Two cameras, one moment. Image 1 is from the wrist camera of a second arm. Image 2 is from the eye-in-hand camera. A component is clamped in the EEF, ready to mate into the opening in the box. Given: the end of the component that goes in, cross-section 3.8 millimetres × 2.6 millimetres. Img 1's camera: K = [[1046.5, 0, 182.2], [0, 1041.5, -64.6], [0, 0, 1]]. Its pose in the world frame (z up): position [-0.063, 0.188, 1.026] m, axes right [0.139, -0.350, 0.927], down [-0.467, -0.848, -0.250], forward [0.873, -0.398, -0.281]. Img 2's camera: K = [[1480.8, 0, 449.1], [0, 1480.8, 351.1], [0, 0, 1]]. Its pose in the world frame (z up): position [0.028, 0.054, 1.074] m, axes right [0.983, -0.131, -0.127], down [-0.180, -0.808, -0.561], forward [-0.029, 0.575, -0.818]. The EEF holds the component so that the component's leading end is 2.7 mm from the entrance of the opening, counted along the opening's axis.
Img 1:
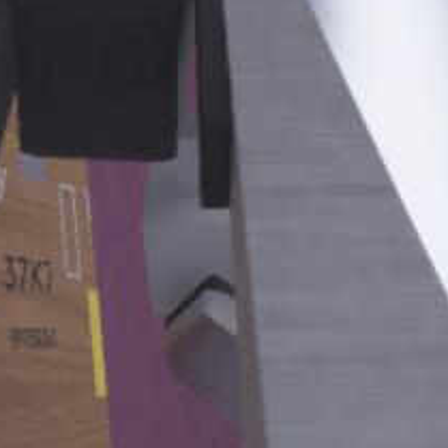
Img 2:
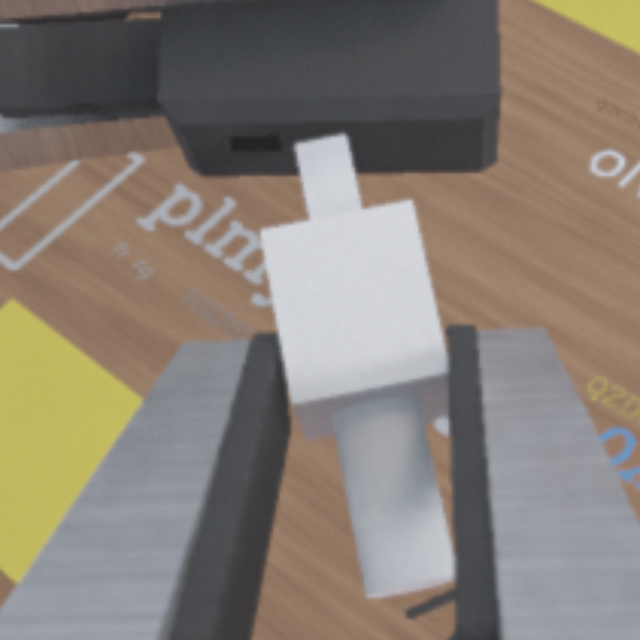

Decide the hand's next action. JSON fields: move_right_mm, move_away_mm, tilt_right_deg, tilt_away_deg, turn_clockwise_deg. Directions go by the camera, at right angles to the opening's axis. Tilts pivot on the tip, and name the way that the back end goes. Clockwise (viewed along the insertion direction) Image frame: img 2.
{"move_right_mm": -5.3, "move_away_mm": 6.2, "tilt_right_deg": -10, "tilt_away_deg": 5, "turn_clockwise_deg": 0}
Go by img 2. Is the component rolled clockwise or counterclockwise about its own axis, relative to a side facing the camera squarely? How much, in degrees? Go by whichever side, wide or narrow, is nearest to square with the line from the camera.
Unclear from this view: somewhere between 23° clockwise and 5° counterclockwise. I'd look again from closer, or from another side.
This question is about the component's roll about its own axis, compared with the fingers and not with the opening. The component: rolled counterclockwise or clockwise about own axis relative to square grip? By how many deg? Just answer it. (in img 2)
0°
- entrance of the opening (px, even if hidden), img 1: (123, 130)
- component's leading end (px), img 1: (187, 126)
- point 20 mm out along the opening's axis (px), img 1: (126, 308)
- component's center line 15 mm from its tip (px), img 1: (197, 235)
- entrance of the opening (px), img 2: (253, 143)
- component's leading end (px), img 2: (322, 146)
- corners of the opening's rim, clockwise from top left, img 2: (222, 136), (278, 135), (282, 151), (228, 152)
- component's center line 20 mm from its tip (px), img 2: (373, 396)
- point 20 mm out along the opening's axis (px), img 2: (248, 390)
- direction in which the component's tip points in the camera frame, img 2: [-0.21, -0.93, 0.31]
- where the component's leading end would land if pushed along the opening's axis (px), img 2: (322, 113)
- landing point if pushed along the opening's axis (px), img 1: (188, 102)
